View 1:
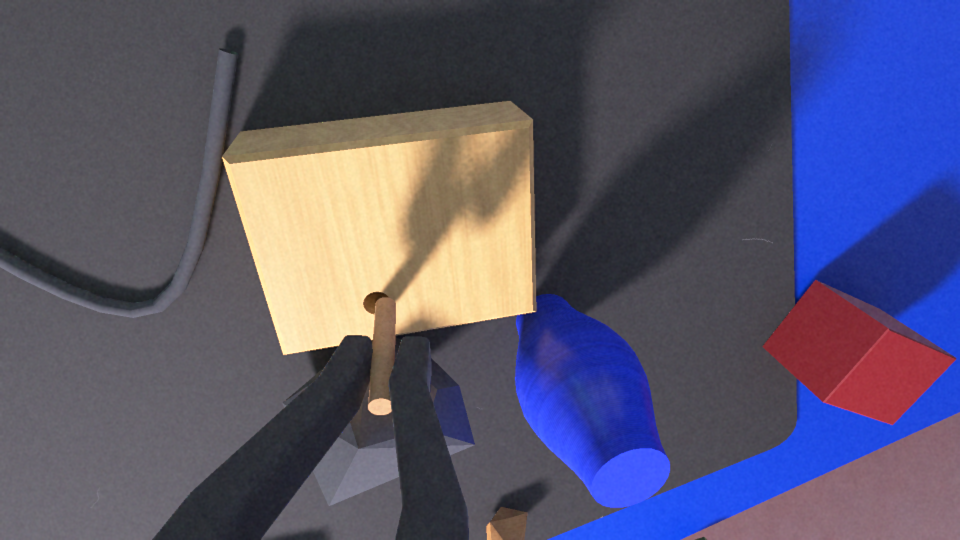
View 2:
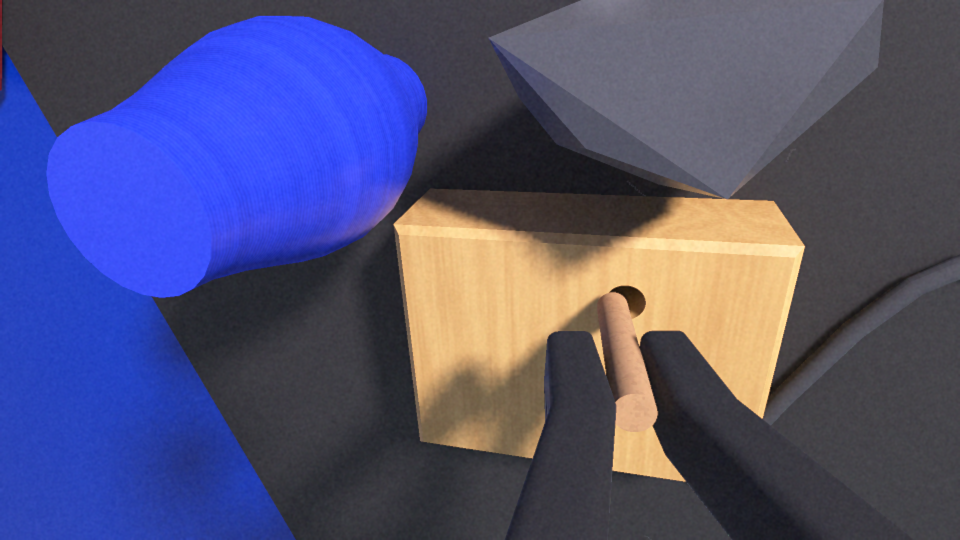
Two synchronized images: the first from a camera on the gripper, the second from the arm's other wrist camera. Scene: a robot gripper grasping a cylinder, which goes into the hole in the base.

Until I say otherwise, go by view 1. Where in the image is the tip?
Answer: x=385, y=305
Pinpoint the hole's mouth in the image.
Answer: x=376, y=303
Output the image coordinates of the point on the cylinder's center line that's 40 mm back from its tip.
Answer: x=381, y=394
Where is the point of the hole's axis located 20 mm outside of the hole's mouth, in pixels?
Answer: x=379, y=336
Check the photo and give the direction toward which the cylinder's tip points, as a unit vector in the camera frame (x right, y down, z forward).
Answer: [-0.11, -0.60, 0.80]
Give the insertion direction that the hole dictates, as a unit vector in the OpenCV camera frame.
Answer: [-0.20, -0.47, 0.86]
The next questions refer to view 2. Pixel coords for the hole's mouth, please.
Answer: x=625, y=302
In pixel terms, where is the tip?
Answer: x=612, y=306
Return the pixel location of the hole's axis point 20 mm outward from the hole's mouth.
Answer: x=624, y=350
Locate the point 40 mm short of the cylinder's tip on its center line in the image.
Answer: x=631, y=397
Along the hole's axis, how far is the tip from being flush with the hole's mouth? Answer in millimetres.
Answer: 2.3 mm
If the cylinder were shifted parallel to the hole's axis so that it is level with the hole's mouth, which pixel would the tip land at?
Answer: x=612, y=301
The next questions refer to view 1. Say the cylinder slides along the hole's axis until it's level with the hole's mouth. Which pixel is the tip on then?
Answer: x=385, y=301
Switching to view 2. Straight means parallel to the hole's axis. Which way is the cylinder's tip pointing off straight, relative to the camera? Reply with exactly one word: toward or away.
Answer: away
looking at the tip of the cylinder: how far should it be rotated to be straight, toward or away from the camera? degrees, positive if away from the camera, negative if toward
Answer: -7°
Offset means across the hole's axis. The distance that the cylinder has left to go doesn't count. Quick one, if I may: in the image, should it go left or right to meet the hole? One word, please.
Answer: right
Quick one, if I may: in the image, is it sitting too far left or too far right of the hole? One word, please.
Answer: left
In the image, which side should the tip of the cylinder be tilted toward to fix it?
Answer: Right
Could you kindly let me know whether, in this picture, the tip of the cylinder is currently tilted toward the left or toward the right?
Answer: The tip is tilted toward the left.
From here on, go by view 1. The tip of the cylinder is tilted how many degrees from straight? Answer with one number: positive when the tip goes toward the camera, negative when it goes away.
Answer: +8°
